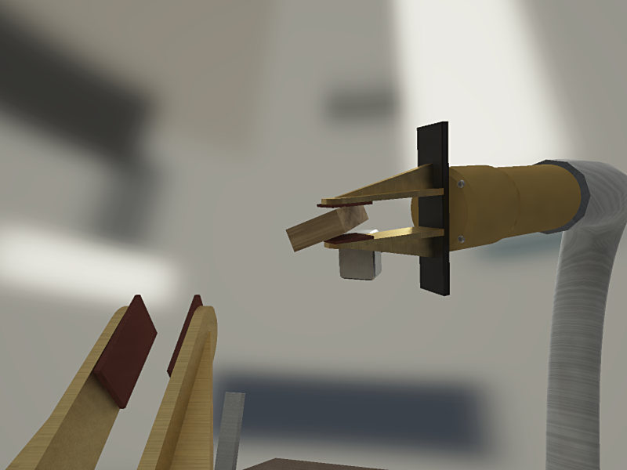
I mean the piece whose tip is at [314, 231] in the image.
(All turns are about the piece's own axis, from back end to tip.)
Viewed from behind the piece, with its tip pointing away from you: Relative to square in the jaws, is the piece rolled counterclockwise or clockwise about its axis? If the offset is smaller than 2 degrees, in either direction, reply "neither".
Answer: clockwise
